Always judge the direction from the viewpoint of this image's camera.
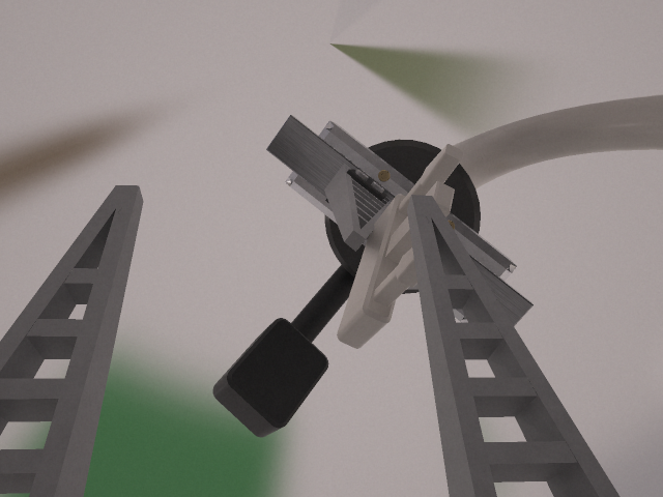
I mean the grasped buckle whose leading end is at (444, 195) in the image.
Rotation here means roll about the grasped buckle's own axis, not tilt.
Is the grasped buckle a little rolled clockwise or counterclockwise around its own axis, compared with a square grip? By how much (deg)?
16° counterclockwise
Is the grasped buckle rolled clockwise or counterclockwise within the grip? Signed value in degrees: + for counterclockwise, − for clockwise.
16
